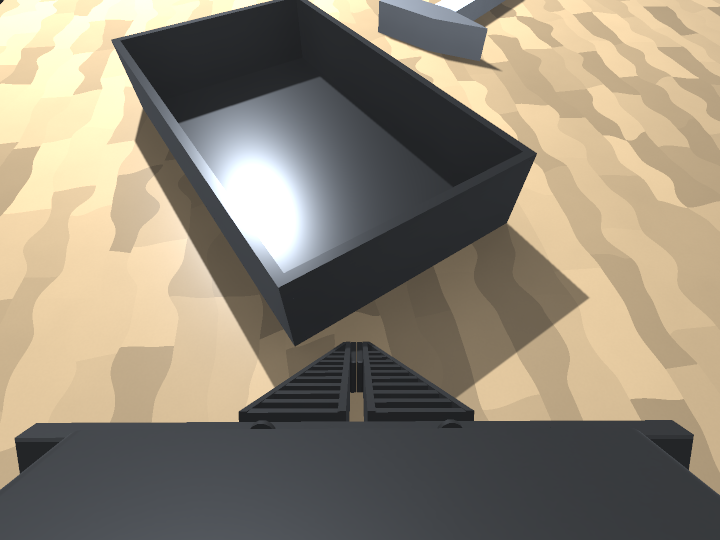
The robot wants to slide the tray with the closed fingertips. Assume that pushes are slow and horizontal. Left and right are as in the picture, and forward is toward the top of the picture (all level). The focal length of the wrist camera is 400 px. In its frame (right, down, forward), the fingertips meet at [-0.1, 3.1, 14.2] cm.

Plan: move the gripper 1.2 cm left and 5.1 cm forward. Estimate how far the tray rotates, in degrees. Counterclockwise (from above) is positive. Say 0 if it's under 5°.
0

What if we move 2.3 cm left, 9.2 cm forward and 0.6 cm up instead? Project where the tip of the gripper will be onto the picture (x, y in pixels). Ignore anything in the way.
[310, 171]

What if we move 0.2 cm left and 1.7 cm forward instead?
[351, 313]

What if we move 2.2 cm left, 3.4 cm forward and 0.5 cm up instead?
[302, 269]
